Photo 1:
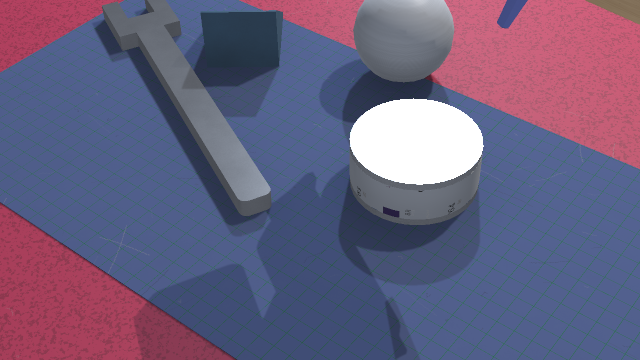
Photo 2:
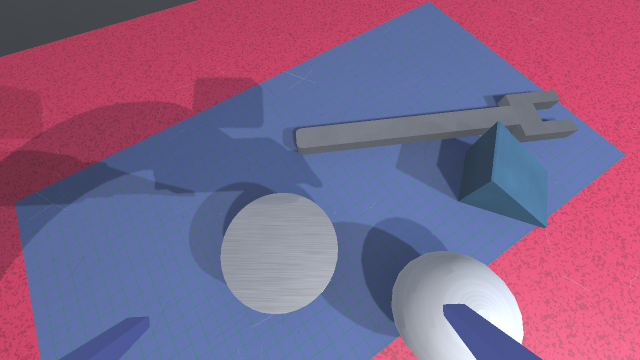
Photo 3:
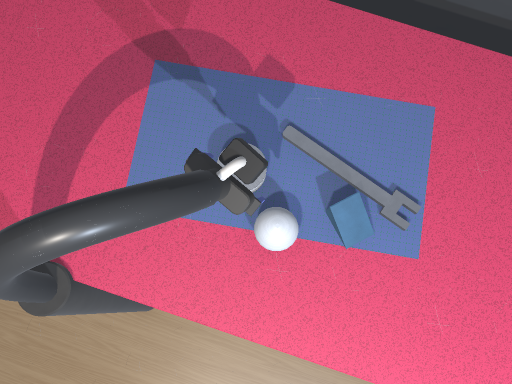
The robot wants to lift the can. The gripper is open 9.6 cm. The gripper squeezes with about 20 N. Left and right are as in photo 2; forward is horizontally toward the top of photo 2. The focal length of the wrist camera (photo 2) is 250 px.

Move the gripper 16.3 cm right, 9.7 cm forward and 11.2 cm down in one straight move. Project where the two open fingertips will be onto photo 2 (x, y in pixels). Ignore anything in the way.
[445, 177] and [554, 173]

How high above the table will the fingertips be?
1.7 cm

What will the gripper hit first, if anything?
Nothing

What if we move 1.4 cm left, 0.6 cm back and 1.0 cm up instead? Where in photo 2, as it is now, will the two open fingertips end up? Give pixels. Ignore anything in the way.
[69, 350] and [411, 337]

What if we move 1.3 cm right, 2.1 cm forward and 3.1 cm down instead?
[230, 262] and [433, 253]

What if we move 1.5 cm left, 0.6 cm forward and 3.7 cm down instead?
[171, 296] and [373, 287]
